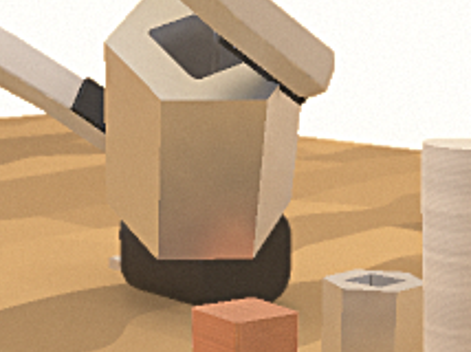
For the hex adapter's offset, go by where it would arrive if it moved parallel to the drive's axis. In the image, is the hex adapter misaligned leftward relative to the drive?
Yes

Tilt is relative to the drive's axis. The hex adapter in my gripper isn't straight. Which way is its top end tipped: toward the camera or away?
Toward the camera.

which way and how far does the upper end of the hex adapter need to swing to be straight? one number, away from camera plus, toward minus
+34°

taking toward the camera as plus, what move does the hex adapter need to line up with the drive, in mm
+11.3 mm

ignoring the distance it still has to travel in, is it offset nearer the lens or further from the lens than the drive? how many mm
further from the lens, 11.3 mm

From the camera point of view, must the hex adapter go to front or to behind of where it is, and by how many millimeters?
To front, 11.3 mm

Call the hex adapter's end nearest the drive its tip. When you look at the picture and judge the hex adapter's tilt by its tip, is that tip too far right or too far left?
The tip is too far left.
